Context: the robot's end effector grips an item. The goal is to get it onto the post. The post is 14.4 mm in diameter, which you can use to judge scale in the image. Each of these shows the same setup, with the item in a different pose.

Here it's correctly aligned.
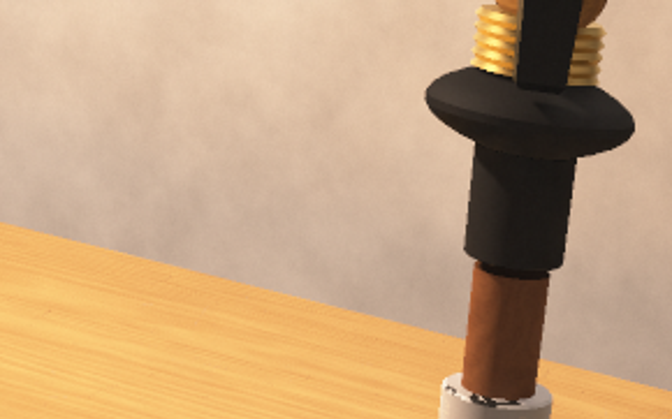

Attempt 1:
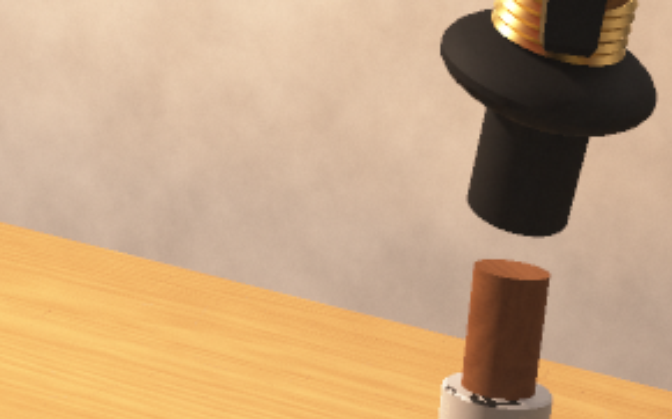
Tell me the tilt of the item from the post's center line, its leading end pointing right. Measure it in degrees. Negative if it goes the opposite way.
-6

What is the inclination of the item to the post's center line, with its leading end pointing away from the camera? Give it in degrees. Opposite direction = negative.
15

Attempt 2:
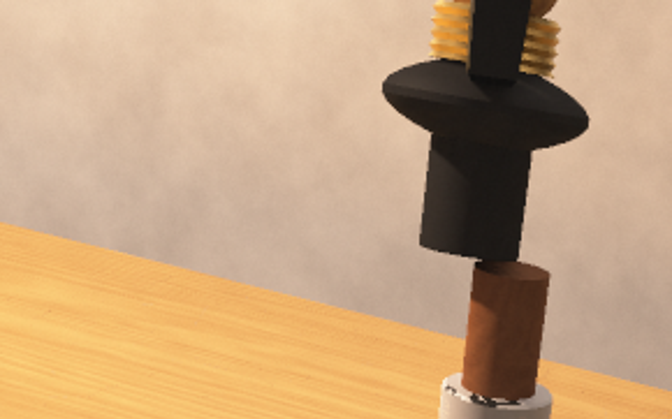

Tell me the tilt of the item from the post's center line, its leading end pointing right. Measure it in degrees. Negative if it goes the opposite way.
-1

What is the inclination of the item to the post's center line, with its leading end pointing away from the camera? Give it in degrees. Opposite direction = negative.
-8

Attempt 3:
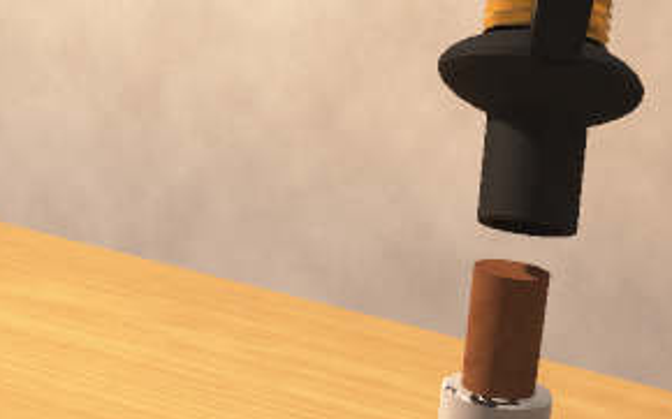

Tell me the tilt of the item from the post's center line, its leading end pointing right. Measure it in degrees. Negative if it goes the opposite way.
1

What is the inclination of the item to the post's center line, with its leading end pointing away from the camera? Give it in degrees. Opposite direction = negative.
-20

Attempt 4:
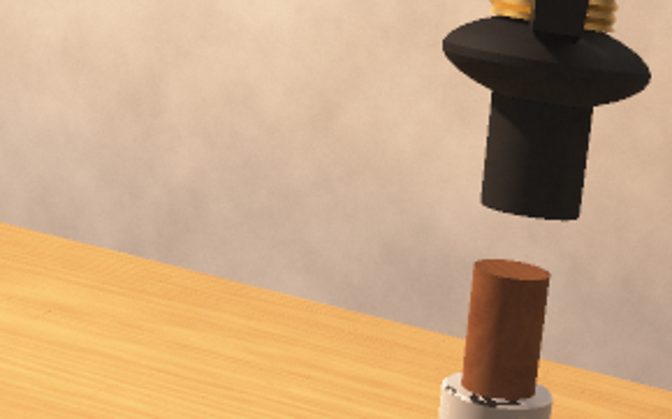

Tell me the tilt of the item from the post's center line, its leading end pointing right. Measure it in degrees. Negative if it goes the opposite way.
0

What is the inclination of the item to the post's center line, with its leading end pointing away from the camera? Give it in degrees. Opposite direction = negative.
-4

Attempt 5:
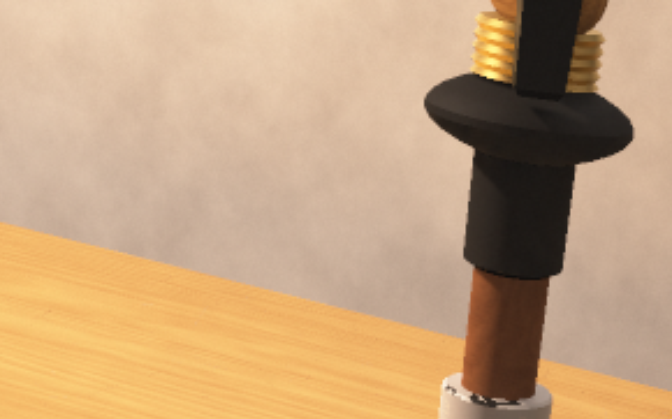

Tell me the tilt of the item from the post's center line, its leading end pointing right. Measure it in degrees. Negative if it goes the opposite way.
0

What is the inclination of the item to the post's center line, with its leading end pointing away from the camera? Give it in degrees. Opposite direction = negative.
0

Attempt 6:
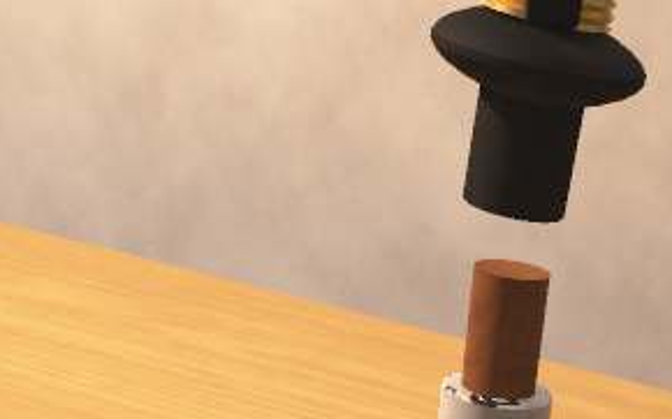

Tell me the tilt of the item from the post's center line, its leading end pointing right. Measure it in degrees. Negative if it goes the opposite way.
-3

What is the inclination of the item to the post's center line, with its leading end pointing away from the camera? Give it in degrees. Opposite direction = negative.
1

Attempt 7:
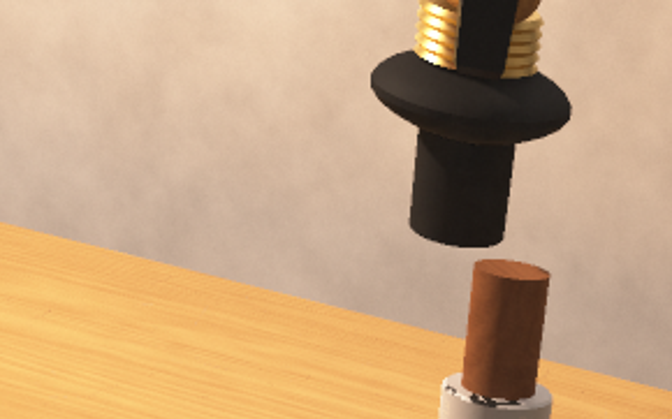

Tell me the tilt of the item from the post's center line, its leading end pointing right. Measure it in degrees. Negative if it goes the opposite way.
-1

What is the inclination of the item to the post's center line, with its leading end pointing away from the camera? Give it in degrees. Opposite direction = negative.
6
